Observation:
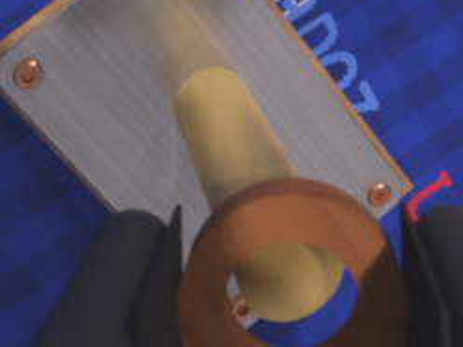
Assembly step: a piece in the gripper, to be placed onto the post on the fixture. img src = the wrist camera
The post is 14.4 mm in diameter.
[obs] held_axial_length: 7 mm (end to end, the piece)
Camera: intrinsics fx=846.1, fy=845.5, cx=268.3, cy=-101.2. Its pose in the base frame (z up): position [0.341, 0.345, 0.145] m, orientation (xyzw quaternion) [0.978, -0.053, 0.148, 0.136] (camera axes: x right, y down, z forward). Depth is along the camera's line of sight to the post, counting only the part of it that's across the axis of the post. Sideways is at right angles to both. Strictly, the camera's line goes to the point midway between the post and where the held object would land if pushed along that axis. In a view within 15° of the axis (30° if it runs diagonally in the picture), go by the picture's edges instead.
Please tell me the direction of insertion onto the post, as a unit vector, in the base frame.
[0.04, -0.06, -1.00]
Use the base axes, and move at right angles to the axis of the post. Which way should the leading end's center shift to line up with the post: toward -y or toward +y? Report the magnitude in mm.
-y, 2.7 mm
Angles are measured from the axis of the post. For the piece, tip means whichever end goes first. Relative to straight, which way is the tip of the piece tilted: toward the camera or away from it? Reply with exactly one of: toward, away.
away
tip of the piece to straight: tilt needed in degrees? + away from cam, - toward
-17.5°
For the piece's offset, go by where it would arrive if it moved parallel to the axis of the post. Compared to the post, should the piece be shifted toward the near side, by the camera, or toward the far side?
Toward the far side, 3.1 mm.
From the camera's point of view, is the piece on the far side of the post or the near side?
The near side
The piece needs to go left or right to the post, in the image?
Right
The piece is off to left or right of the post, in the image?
Left
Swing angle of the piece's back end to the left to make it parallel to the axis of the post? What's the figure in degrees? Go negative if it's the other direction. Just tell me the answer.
-10.4
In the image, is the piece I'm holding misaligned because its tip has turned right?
Yes
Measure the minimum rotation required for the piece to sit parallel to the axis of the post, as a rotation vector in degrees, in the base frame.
[13, 15, 0]
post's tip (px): (292,272)
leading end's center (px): (292,284)
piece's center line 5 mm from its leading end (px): (292,303)
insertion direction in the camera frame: [-0.26, -0.19, 0.94]
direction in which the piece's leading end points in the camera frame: [0.02, 0.00, 1.00]
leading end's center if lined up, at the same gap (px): (305,300)
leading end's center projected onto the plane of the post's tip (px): (279,256)
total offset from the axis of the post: 3.1 mm
